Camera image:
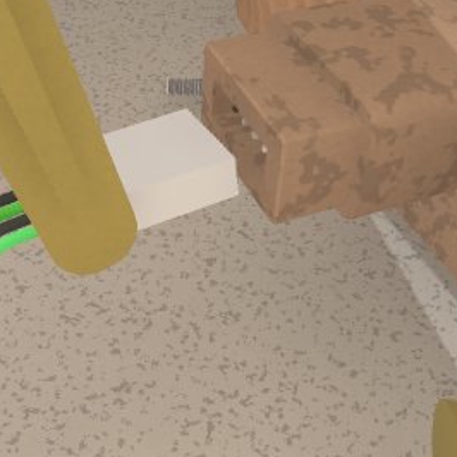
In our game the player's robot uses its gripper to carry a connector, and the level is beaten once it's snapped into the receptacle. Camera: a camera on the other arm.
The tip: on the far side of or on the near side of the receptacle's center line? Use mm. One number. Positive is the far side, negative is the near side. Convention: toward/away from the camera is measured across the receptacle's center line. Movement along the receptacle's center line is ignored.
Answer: 1.5

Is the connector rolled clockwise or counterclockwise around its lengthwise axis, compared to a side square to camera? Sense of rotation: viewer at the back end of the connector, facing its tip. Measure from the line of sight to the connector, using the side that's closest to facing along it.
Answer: clockwise

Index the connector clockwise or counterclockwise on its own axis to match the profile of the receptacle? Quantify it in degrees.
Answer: clockwise, 10.9°

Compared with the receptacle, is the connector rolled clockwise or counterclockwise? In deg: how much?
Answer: counterclockwise, 10.9°

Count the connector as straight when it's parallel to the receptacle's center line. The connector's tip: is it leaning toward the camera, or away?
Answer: toward

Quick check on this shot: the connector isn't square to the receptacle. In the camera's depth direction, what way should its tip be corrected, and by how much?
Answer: Away from the camera, 3.0°

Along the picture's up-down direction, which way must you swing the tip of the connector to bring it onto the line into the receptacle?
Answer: Downward

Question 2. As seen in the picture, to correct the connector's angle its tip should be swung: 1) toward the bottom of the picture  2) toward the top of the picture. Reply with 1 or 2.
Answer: 1

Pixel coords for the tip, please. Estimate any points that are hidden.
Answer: (213, 149)

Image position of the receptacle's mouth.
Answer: (237, 131)

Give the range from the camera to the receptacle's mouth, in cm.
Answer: 11.2 cm

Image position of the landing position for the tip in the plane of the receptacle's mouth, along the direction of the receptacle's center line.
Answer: (235, 143)
